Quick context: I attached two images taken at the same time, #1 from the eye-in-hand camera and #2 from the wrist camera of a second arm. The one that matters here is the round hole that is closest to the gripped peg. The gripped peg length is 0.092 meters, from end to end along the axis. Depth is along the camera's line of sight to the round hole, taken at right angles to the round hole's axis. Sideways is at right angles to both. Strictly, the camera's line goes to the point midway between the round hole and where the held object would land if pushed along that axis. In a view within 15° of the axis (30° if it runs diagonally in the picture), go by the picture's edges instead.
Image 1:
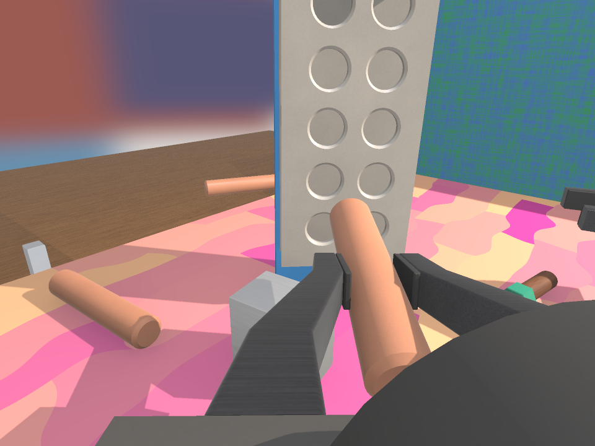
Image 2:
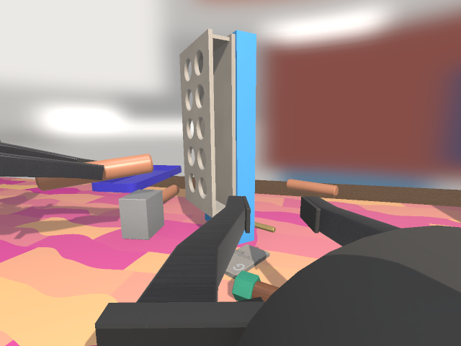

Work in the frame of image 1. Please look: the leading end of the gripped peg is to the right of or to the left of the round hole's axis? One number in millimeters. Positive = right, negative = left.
+2.2
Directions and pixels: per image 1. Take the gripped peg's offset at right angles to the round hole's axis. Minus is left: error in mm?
2.2 mm
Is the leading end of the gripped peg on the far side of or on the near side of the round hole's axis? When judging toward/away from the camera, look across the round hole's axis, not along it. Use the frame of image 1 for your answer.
far side
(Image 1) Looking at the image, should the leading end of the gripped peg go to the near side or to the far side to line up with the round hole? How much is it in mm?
near side, 5.4 mm
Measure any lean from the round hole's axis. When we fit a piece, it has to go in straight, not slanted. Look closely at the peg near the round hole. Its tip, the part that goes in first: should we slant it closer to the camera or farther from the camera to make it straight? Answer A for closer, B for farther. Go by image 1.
B
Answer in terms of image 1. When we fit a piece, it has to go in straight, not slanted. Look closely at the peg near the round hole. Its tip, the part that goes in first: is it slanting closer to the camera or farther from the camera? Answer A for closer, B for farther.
A
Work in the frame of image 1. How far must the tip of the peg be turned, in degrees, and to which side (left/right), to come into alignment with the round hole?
6 degrees, left
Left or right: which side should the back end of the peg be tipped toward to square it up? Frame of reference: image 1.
Right
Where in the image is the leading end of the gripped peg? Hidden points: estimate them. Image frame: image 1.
[349, 214]
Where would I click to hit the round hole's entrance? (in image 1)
[325, 181]
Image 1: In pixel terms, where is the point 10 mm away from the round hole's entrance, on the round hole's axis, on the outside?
[328, 186]
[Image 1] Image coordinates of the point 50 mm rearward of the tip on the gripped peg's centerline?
[370, 281]
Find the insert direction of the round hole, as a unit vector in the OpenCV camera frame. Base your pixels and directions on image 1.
[-0.09, -0.38, 0.92]
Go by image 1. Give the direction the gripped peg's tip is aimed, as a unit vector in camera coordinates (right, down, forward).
[-0.02, -0.47, 0.88]
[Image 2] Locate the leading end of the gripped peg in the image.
[151, 162]
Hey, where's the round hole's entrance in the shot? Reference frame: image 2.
[191, 156]
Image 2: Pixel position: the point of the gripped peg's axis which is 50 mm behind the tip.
[94, 171]
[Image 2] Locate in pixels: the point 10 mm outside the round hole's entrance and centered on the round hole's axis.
[182, 156]
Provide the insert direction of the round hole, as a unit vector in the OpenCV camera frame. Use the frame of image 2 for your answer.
[0.88, -0.10, 0.47]
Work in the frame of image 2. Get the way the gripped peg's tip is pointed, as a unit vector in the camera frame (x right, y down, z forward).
[0.90, -0.18, 0.39]
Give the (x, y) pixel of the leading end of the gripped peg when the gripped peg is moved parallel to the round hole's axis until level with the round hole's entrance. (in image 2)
[192, 159]
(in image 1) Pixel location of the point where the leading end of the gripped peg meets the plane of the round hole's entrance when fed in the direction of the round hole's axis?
[333, 187]
